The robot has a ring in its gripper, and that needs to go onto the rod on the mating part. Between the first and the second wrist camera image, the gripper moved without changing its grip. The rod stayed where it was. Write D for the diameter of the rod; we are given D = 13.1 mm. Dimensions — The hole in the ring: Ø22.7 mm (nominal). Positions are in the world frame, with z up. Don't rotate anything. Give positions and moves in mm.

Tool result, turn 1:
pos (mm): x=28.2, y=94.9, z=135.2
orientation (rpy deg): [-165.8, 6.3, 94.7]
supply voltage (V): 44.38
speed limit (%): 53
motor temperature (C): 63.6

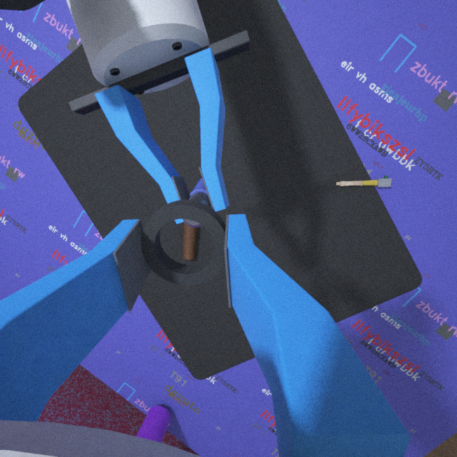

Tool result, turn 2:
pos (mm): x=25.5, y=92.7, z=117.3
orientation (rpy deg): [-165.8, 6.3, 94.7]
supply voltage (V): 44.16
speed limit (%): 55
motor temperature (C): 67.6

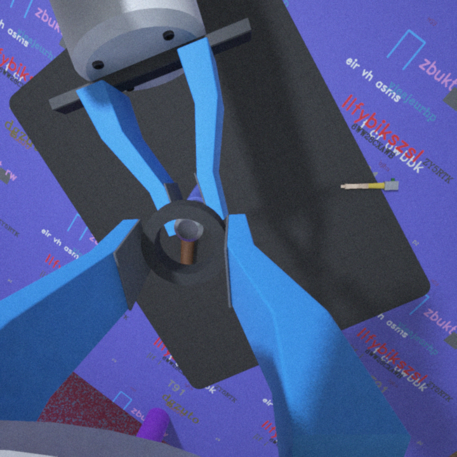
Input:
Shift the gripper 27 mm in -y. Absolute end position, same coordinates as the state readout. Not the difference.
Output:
x=25.5, y=65.7, z=117.3
